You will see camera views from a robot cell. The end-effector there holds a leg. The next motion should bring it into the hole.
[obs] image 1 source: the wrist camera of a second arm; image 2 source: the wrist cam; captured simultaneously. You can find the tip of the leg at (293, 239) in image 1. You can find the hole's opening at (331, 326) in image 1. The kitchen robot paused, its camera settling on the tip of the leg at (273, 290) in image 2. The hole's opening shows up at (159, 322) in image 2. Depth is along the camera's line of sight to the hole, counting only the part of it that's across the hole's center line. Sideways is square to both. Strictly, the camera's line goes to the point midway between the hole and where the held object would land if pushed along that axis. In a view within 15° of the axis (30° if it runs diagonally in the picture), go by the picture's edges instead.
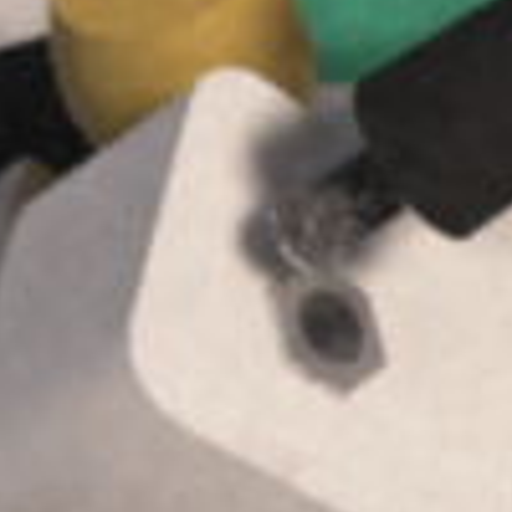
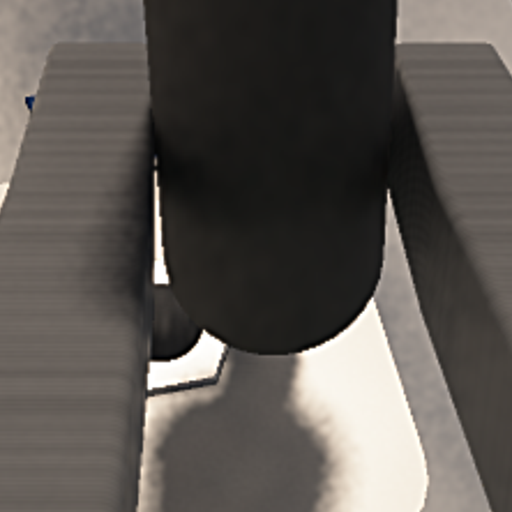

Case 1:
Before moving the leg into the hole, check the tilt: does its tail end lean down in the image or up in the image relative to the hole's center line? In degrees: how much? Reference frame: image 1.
Up, 2 degrees
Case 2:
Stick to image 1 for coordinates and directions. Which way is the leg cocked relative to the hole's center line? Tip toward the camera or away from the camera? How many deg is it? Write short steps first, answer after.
If it were straight, the leg would be seen about 47° from end-on
It's seen about 63° from end-on
Its tail end leans 63 - 47 = 16° away from the camera, so its tip points toward the camera
Answer: Toward, 16 degrees
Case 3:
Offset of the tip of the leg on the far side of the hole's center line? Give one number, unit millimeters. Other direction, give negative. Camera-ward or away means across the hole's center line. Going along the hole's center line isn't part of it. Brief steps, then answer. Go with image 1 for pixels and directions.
Image 1: tip at (293, 239), hole at (331, 326)
Image 2: tip at (273, 290), hole at (159, 322)
Let g be the gap along the axis, d the offset away from image 1's camera, and s the offset downward in image 1
s ≈ -12.2 mm
In image 1 it looks 1.6 mm out along the axis: 0.73 g + 0.68 d + 0.02 s = 1.6
In image 2 it looks 4.1 mm out along the axis: 0.46 g - 0.82 d + 0.34 s = 4.1
Solving: g = 7.8 mm, d = -5.7 mm
Answer: -5.7
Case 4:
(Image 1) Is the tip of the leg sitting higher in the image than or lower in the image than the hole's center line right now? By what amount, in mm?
Higher, 12.2 mm
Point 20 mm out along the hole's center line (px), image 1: (431, 269)
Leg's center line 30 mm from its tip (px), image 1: (476, 118)
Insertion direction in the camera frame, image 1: [-0.76, 0.35, 0.55]
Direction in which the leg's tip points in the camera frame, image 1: [-0.83, 0.47, 0.31]
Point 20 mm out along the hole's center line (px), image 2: (161, 240)
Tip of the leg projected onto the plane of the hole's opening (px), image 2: (268, 320)
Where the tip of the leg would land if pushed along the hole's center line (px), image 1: (255, 262)
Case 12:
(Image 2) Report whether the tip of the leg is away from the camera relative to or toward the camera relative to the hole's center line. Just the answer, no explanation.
Away
